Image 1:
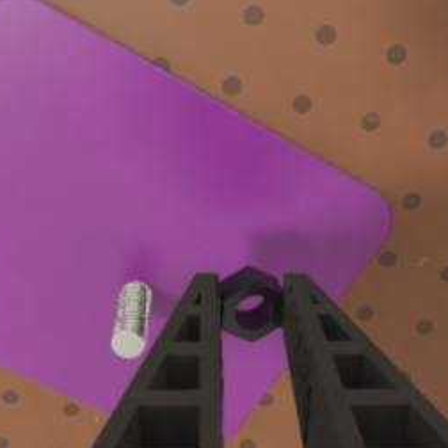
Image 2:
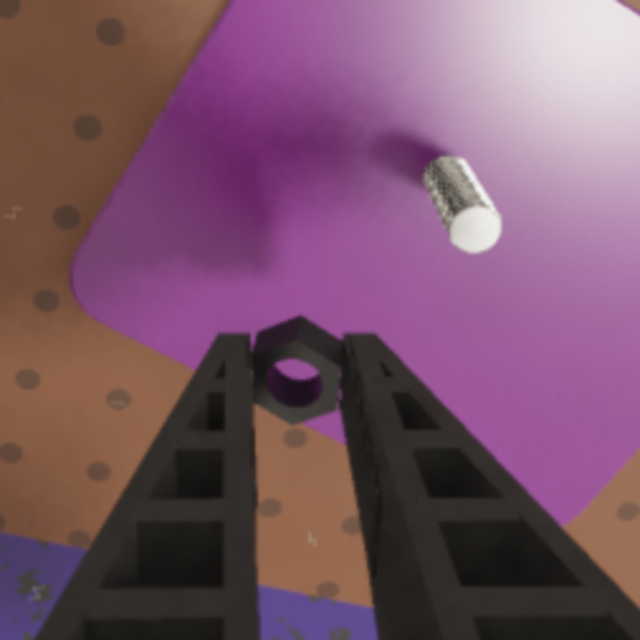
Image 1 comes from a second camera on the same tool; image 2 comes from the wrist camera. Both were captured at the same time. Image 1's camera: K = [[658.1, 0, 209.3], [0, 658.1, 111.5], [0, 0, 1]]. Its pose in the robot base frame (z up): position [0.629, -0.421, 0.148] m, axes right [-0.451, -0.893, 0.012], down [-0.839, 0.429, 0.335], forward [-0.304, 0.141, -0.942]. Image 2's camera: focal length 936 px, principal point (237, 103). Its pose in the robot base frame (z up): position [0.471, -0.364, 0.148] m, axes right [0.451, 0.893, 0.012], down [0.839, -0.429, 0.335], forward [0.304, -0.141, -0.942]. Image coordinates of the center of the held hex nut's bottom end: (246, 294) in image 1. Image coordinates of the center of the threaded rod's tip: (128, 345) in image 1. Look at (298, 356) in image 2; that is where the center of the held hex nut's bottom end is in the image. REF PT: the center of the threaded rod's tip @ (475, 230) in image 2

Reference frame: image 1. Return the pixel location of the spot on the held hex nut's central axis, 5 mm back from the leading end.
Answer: (251, 308)
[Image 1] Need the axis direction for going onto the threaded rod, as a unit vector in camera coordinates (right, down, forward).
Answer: [-0.01, -0.33, 0.94]
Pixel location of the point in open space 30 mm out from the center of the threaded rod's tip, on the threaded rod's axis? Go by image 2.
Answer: (538, 346)
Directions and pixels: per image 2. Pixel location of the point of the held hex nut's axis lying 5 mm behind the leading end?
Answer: (295, 376)
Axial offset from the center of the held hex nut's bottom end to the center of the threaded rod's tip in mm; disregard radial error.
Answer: 6 mm
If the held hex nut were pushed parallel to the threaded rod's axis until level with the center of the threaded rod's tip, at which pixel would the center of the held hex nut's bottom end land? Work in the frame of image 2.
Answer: (296, 333)
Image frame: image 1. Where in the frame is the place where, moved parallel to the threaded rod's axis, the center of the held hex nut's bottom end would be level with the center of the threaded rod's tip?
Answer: (244, 278)
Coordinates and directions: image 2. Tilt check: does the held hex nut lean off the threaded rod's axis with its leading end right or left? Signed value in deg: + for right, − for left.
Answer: 10
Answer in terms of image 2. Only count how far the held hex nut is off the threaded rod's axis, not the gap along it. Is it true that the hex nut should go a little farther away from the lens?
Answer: No
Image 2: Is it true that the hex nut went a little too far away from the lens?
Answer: Yes
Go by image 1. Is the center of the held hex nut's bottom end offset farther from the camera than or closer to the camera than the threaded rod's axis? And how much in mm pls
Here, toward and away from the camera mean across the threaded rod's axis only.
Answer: 19 mm closer
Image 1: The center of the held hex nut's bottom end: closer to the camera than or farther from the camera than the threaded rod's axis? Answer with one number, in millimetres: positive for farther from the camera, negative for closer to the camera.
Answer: -19
